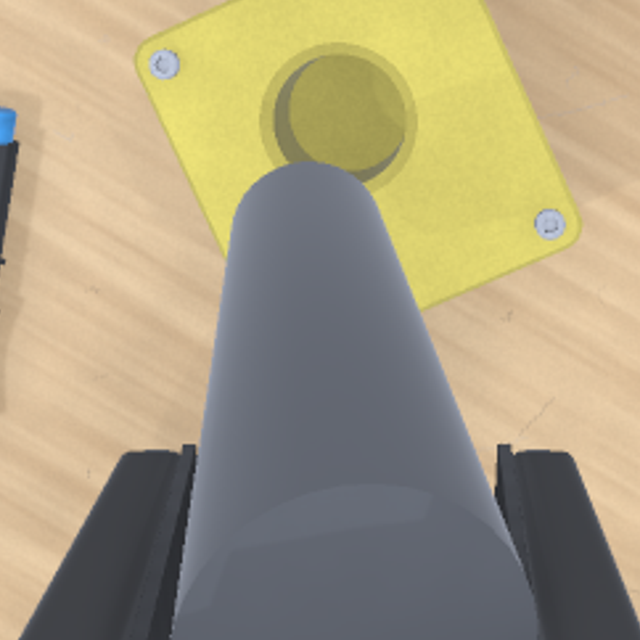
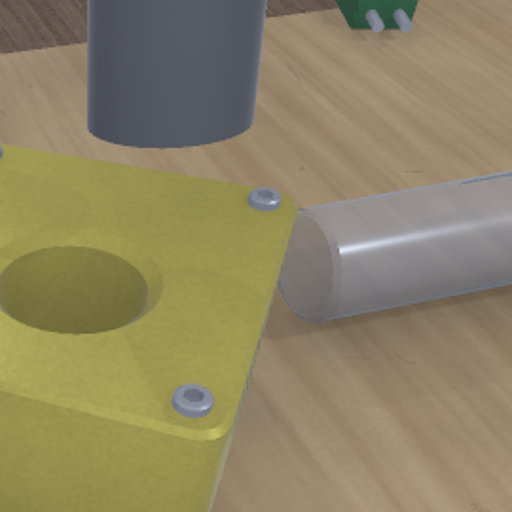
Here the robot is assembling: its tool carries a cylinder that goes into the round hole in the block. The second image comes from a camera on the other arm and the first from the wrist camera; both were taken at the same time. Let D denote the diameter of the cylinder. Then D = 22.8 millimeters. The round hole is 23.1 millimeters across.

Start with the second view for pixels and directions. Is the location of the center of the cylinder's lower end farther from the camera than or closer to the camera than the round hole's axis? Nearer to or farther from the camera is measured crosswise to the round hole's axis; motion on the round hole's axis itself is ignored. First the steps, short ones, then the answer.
Tip at (168, 121), round hole at (72, 277)
Gap along the axis ≈ 20.5 mm
Pushed straight in, it lands at (149, 244)
Its miss has a component of 39.4 px farther from the camera
Scale that way ≈ 3.74 px/mm
Offset = 39.4 / 3.74 = 10.5 mm
=> farther

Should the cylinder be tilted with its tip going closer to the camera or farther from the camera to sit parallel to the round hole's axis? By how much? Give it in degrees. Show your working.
If it were straight, the cylinder would be seen about 63° from end-on
It's seen about 73° from end-on
Its tail end leans 73 - 63 = 10° farther from the camera, so its tip points closer to the camera
=> 10° farther

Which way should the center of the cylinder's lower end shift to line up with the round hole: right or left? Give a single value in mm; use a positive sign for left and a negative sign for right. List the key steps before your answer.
Tip at (168, 121), round hole at (72, 277)
Gap along the axis ≈ 20.5 mm
Pushed straight in, it lands at (149, 244)
Its miss has a component of 72.5 px right
Scale that way ≈ 6.57 px/mm
Offset = 72.5 / 6.57 = 11.0 mm
=> +11.0
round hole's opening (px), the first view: (338, 122)
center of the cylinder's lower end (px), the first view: (307, 235)
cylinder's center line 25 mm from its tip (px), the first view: (314, 295)
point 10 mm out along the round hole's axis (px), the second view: (77, 220)
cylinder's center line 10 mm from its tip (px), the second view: (172, 46)
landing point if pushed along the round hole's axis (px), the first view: (323, 209)

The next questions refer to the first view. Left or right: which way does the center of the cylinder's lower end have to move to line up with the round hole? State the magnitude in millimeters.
2.6 mm right

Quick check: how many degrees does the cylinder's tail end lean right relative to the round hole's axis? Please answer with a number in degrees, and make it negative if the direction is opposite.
+10

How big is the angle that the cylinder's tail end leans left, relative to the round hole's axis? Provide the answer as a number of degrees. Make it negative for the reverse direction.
-10
